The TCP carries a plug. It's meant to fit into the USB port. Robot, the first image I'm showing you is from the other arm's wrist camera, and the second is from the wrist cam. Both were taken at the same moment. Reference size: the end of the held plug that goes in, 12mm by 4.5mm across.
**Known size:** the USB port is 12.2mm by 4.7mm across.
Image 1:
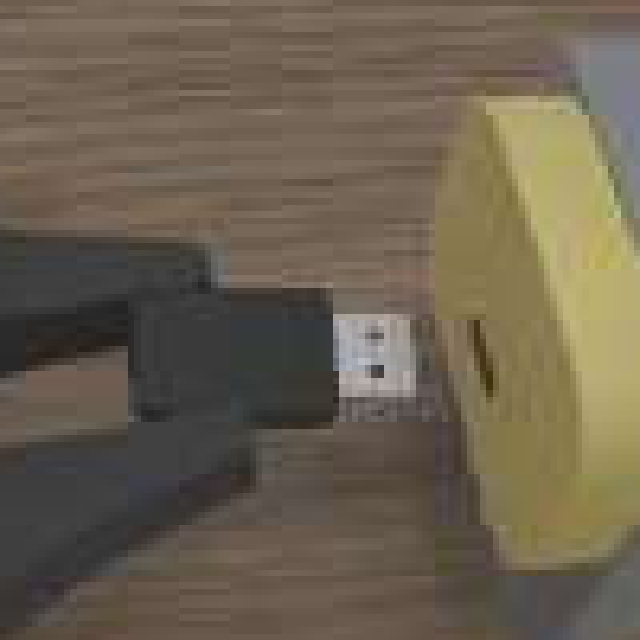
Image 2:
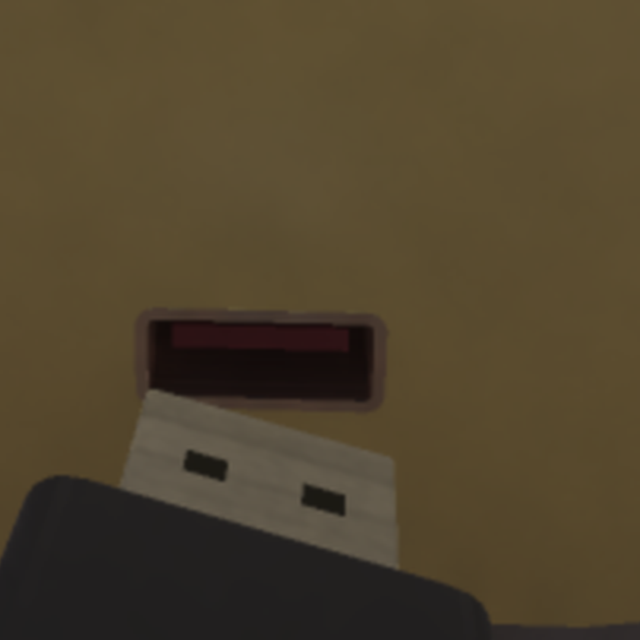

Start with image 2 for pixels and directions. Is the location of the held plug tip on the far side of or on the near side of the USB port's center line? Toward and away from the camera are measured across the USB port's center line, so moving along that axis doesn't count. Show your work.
Image 2: tip at (259, 463), USB port at (260, 360)
Image 1: tip at (409, 358), USB port at (482, 355)
Let g be the gap along the axis, d the offset away from image 2's camera, and s the offset to the right in image 2
s ≈ 0.0 mm
In image 2 it looks 4.7 mm out along the axis: 0.53 g + 0.85 d = 4.7
In image 1 it looks 10.4 mm out along the axis: 0.95 g + 0.26 d - 0.14 s = 10.4
Solving: g = 11.4 mm, d = -1.6 mm
=> near side
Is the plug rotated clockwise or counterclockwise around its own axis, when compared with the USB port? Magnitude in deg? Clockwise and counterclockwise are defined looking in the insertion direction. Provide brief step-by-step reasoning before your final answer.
Across its tip, its midline runs from (137, 427) to (383, 498)
Matched to the USB port, that would run from (133, 455) to (387, 471)
So it's rolled about 14° clockwise
=> clockwise, 14°
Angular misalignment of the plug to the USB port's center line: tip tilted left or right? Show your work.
Tip at (259, 463)
10 mm back along its center line: (244, 585)
If it were straight, that would be at (257, 610)
The difference has a component of 13.6 px left
At about 24.38 px/mm, that's 13.6 / 24.38 = 0.6 mm
Its tail end leans asin(0.6 / 10) = 3° that way, so its tip points right
=> right
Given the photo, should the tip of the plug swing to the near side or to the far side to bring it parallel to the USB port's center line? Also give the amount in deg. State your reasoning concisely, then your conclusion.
If it were straight, the plug would be seen about 35° from end-on
It's seen about 29° from end-on
Its tail end leans 35 - 29 = 6° to the near side, so its tip points to the far side
=> near side, 6°
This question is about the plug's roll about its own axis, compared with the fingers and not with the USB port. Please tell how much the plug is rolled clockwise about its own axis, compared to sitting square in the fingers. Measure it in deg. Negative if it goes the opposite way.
14
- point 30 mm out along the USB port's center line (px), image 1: (280, 378)
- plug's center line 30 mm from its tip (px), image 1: (202, 359)
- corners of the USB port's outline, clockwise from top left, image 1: (475, 311), (496, 384), (489, 400), (469, 328)
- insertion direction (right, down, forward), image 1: [0.99, -0.13, 0.05]
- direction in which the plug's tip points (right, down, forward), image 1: [0.99, -0.03, 0.13]
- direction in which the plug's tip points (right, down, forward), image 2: [0.10, -0.17, 0.98]
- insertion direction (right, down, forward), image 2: [0.05, -0.28, 0.96]
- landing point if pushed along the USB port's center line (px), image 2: (261, 335)
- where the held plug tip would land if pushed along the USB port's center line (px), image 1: (484, 350)
